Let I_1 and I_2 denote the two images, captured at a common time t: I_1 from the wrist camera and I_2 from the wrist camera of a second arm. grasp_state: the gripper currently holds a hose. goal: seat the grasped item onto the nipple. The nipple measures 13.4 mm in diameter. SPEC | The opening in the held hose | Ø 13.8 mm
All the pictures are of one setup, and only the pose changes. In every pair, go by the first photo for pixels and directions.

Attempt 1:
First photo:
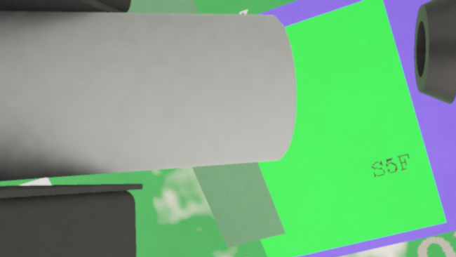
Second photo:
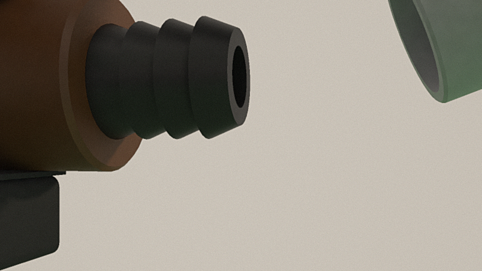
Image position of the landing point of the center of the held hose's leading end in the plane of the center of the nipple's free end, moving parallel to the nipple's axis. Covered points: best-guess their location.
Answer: [427, 85]

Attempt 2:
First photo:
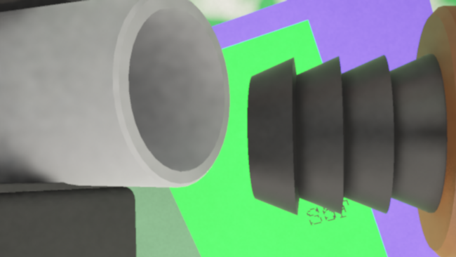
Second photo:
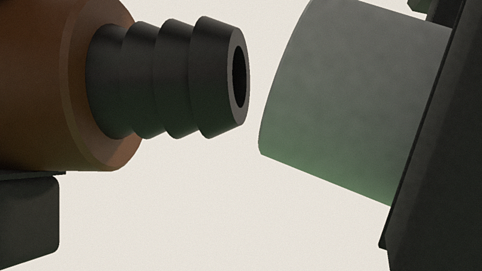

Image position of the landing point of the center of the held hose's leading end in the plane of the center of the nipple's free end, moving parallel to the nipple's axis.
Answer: [253, 89]

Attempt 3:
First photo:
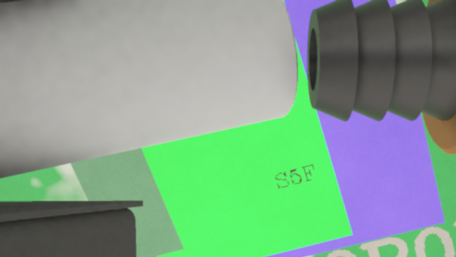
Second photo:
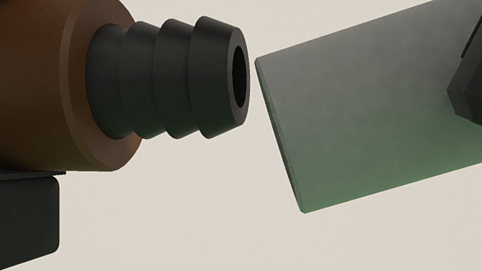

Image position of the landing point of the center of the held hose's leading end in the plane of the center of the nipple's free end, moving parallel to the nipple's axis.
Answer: [305, 48]

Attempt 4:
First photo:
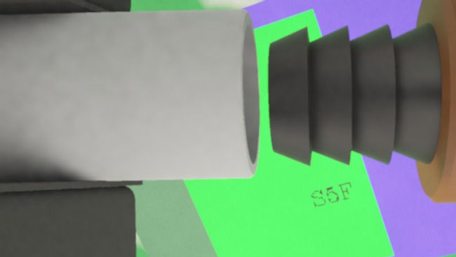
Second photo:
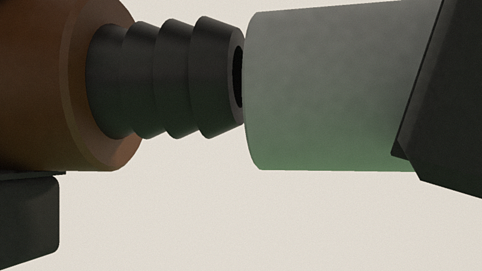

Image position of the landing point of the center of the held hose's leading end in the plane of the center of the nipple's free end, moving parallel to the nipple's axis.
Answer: [273, 94]

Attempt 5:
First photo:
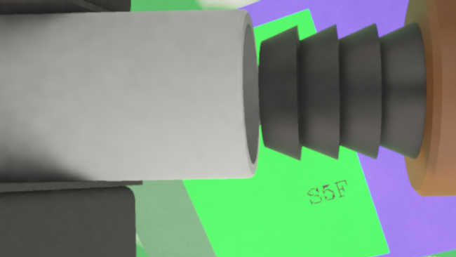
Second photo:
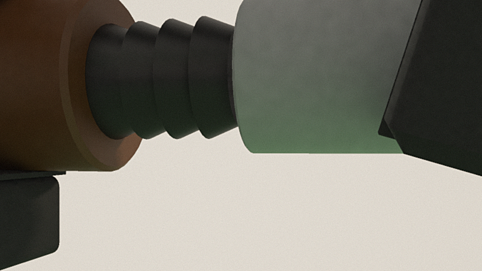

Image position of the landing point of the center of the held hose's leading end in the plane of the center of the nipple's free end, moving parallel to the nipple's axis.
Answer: [263, 94]

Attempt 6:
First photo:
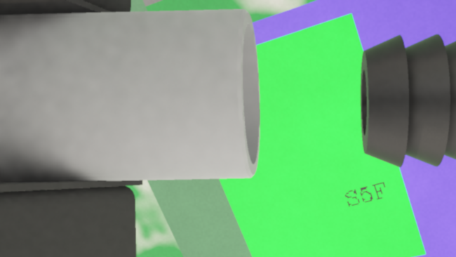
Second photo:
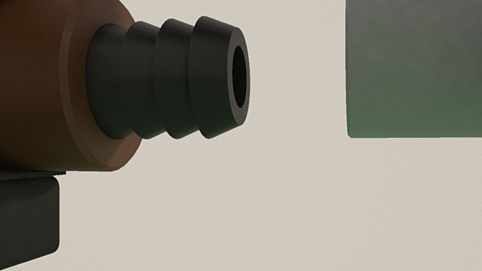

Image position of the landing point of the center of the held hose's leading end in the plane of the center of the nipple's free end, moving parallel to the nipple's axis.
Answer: [365, 92]
